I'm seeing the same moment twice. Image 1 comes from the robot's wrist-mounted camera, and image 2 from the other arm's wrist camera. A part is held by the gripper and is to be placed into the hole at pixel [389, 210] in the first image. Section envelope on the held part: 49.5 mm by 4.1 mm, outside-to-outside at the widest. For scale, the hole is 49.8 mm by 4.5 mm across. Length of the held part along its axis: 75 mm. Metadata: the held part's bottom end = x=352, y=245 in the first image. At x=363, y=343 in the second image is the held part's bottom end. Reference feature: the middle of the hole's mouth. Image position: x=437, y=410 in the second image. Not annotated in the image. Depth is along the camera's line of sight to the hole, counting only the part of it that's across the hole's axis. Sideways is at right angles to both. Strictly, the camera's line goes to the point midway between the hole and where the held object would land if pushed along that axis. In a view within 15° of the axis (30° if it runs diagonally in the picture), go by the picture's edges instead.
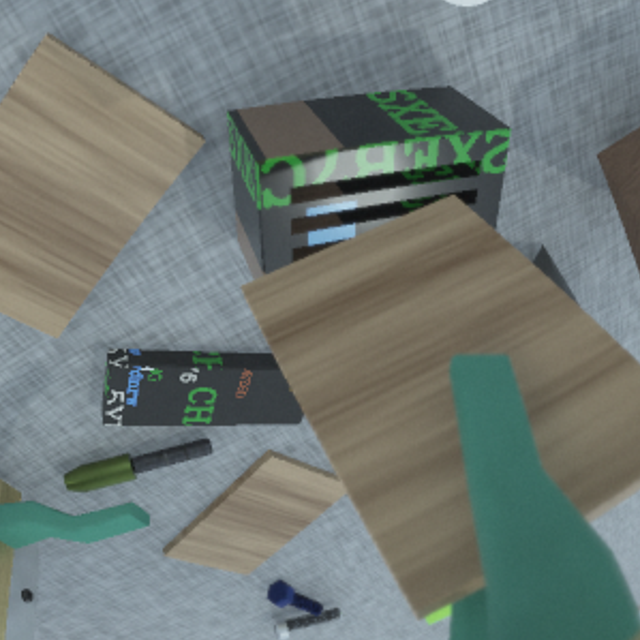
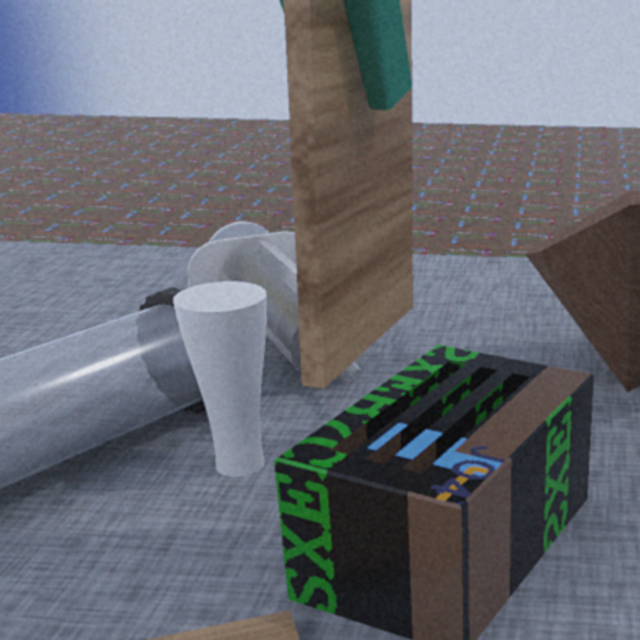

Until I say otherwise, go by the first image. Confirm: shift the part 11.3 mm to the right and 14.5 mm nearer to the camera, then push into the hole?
Not yet. That move goes the wrong way. Swing the part's rear end 3° to the left, pivoting on its tip. Roll it 13° clockwise, as seen from its rear end. Shift the part 11.3 mm to the right and 14.5 mm further from the camera. Then guide it straight in.

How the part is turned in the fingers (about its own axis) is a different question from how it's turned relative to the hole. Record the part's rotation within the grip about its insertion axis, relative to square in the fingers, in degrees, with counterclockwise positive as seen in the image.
+13°

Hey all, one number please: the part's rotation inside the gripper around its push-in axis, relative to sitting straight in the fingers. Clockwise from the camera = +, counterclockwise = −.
-13°
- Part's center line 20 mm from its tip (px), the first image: x=396, y=299
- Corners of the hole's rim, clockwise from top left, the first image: x=290, y=219, x=477, y=188, x=475, y=203, x=291, y=235
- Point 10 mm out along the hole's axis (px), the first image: x=405, y=230
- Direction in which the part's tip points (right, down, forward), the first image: [-0.39, -0.56, 0.73]
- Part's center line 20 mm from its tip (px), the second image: x=361, y=239
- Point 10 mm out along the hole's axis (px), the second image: x=436, y=367
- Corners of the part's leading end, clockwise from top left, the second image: x=302, y=386, x=394, y=306, x=413, y=308, x=324, y=389
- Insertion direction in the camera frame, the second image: [-0.01, 0.90, 0.44]
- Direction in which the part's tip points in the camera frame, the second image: [-0.03, 0.92, 0.38]
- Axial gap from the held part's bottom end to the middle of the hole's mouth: 20.6 mm
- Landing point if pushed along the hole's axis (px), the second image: x=369, y=438
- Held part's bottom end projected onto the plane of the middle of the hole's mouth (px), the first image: x=321, y=199

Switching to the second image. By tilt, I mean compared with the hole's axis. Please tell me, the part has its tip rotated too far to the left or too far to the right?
Too far to the left.

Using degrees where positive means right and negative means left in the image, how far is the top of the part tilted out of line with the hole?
2°
